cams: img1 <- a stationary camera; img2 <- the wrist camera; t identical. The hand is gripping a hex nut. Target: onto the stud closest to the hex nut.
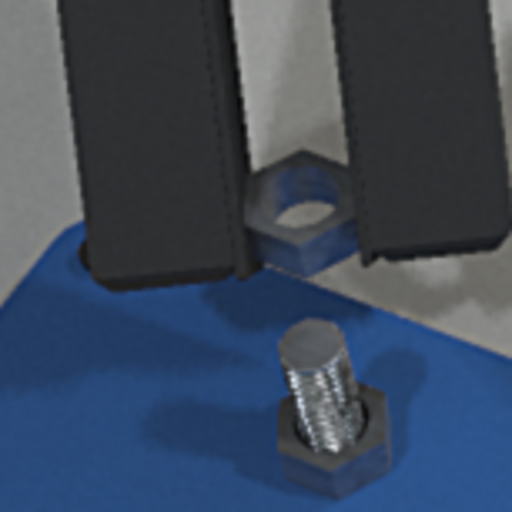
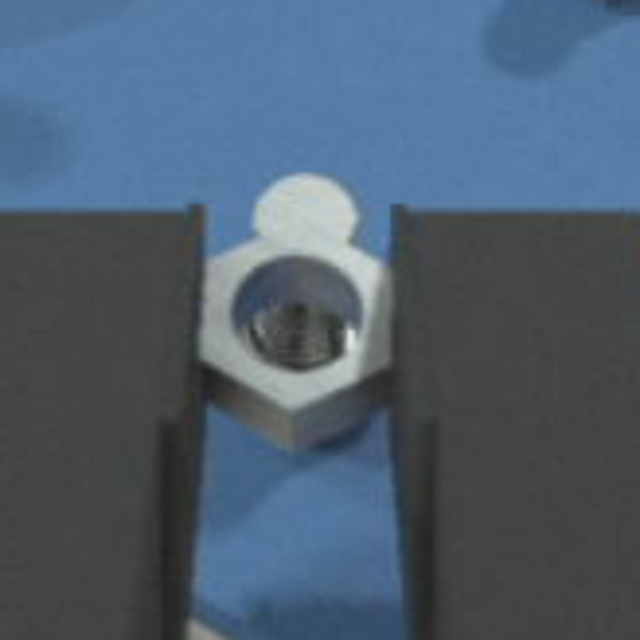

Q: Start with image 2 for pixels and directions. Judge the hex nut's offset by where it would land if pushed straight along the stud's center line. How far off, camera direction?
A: 10.4 mm too close to the camera.

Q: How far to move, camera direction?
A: 10.4 mm away from the camera.
